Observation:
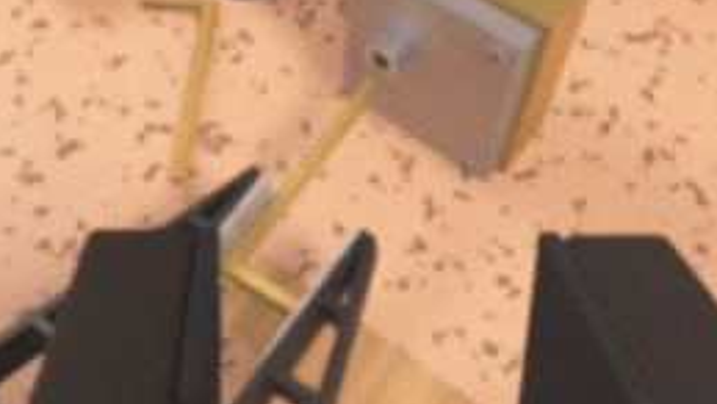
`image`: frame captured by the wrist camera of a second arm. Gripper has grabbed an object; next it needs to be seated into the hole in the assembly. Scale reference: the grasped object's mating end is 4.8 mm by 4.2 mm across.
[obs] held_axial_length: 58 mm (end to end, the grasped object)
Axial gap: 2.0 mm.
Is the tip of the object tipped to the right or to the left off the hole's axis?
Left
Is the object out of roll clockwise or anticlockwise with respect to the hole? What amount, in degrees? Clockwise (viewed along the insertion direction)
Hard to tell from this view: somewhere between 45° clockwise and 17° anticlockwise. I'd look again from closer, or from another side.
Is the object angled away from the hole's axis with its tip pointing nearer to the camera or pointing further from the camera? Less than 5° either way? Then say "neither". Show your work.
Tip at (372, 84)
50 mm back along its center line: (244, 248)
If it were straight, that would be at (234, 241)
The difference has a component of 1.3 px nearer to the camera
At about 1.29 px/mm, that's 1.3 / 1.29 = 1.0 mm
Its tail end leans asin(1.0 / 50) = 1° that way, so its tip points further from the camera
So: neither
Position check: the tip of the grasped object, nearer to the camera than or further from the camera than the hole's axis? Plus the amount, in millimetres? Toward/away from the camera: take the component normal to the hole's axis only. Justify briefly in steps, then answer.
Tip at (372, 84), hole at (380, 60)
Gap along the axis ≈ 2.0 mm
Pushed straight in, it lands at (378, 78)
Its miss has a component of 15.0 px further from the camera
Scale that way ≈ 2.08 px/mm
Offset = 15.0 / 2.08 = 7.2 mm
So: Further, 7.2 mm
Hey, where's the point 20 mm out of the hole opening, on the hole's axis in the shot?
(326, 121)
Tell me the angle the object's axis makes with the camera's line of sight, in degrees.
61°
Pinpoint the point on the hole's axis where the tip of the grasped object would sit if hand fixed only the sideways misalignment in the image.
(375, 66)
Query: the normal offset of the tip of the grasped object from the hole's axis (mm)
7.6 mm
